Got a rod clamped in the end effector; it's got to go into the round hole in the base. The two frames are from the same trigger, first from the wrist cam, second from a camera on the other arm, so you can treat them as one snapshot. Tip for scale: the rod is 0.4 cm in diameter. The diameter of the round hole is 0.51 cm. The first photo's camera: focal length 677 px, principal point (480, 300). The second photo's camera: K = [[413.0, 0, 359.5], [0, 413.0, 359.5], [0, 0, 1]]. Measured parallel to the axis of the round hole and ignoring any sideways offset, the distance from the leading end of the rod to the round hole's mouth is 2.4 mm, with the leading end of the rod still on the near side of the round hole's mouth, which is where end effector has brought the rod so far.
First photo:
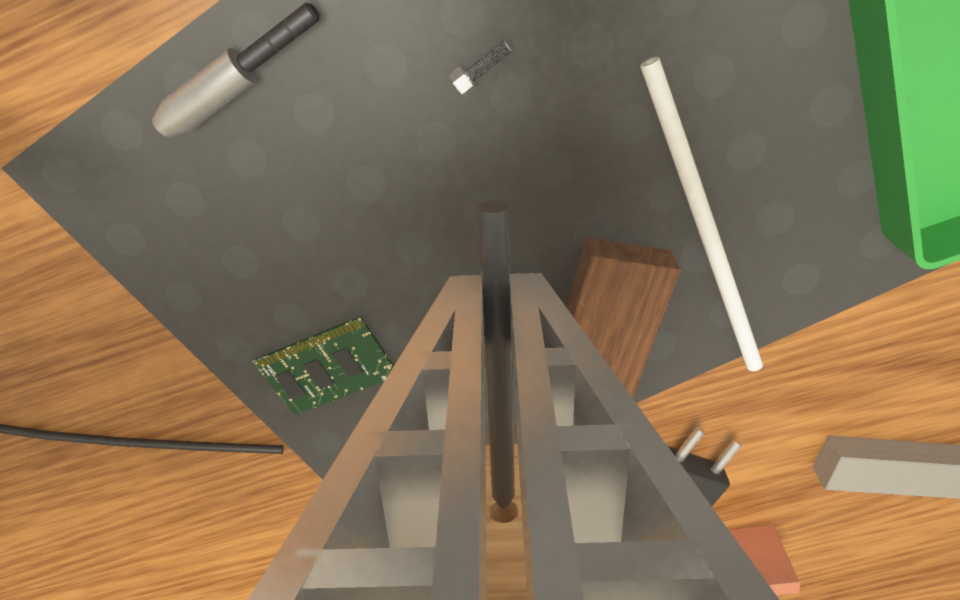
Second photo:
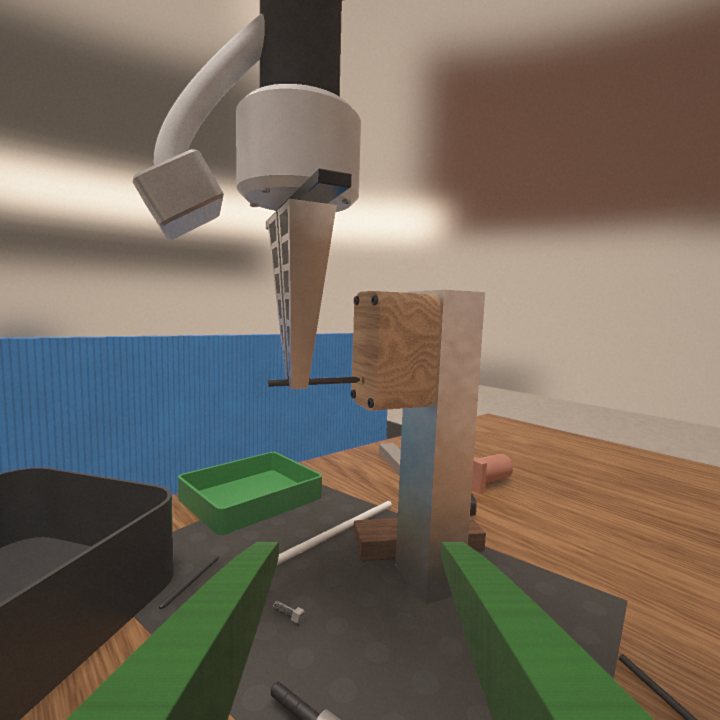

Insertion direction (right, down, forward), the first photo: [0.04, 0.85, 0.52]
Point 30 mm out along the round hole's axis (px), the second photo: (316, 382)
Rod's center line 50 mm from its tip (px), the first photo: (494, 247)
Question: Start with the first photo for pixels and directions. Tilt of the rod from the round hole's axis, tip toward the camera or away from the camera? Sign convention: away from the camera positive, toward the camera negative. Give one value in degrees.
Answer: 0
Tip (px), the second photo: (359, 379)
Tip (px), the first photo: (503, 503)
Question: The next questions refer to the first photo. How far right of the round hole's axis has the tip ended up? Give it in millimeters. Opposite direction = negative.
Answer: 0
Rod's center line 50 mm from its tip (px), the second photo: (278, 382)
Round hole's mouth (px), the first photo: (503, 510)
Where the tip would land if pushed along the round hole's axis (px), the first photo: (503, 513)
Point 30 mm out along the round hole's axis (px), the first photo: (498, 376)
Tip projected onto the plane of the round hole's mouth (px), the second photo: (362, 379)
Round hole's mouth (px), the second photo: (362, 380)
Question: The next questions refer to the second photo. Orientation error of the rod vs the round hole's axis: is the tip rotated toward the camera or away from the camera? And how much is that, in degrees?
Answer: 0 degrees
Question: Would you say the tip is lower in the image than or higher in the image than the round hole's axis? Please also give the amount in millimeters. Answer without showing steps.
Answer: Higher, 1 mm
